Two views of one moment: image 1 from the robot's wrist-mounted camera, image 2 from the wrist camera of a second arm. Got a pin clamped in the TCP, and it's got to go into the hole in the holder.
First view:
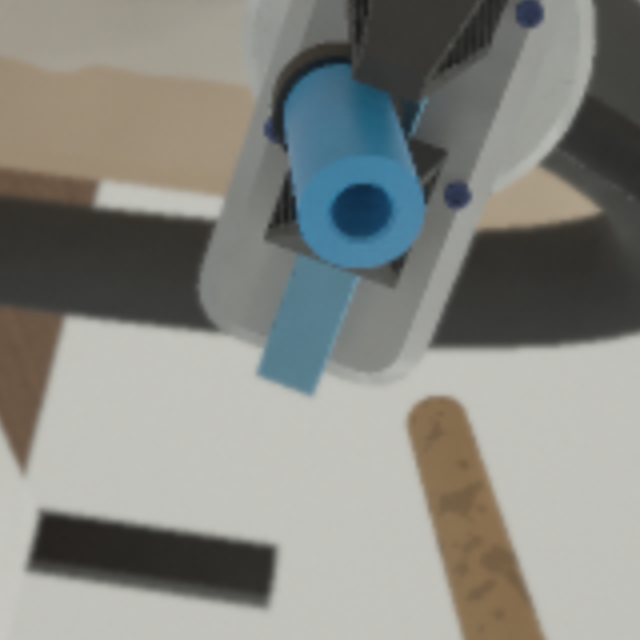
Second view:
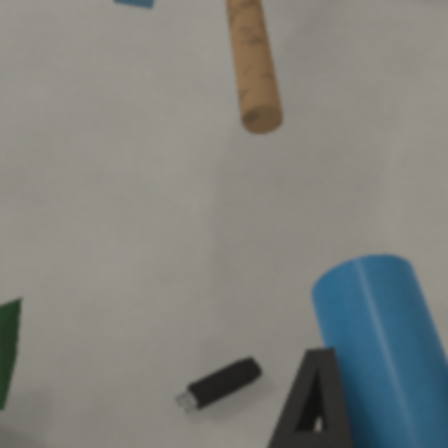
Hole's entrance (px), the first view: [361, 213]
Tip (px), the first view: [436, 421]
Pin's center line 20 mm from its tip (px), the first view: [472, 537]
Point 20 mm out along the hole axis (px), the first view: [382, 299]
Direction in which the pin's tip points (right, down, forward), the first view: [-0.06, -0.43, 0.90]
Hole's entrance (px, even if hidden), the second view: [362, 285]
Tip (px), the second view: [262, 119]
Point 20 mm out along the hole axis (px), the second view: [328, 175]
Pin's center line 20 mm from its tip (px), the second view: [249, 37]
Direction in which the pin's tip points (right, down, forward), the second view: [0.11, 0.69, -0.72]
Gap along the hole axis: 26.0 mm
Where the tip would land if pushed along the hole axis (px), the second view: [298, 262]
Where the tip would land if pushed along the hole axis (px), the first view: [403, 296]
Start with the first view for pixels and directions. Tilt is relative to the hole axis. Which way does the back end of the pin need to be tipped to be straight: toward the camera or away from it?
The back end needs to be tipped away from the camera.
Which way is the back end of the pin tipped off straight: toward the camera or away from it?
The back end is tipped toward the camera.
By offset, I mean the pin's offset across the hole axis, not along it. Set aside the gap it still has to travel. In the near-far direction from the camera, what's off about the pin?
It's too far from the camera.
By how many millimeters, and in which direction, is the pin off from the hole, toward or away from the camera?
12.6 mm away from the camera
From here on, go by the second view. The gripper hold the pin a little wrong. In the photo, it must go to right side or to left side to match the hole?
Right side
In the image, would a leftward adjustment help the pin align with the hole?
No
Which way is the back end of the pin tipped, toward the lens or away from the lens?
Away from the lens
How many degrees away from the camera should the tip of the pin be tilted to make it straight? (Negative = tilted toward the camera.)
2°
